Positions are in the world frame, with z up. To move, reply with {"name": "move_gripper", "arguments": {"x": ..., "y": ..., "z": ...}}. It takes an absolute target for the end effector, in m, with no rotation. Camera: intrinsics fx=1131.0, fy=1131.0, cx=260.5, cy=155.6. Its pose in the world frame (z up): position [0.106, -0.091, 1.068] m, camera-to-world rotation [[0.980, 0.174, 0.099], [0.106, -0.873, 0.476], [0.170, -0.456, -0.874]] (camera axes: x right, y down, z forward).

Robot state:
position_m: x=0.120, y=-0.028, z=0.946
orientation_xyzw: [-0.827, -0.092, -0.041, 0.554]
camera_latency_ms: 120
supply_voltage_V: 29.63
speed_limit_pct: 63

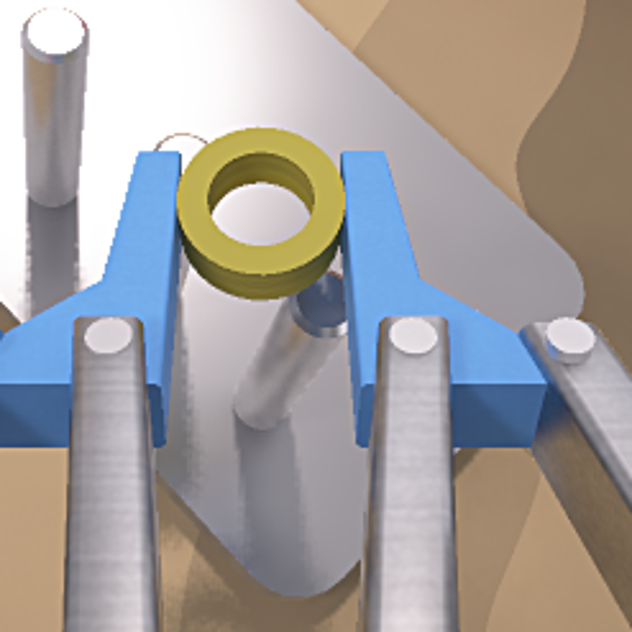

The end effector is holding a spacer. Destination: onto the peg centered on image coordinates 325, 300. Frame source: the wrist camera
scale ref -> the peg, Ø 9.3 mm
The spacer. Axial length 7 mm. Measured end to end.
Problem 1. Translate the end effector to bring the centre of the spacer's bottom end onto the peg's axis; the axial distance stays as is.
{"name": "move_gripper", "arguments": {"x": 0.130, "y": -0.032, "z": 0.946}}
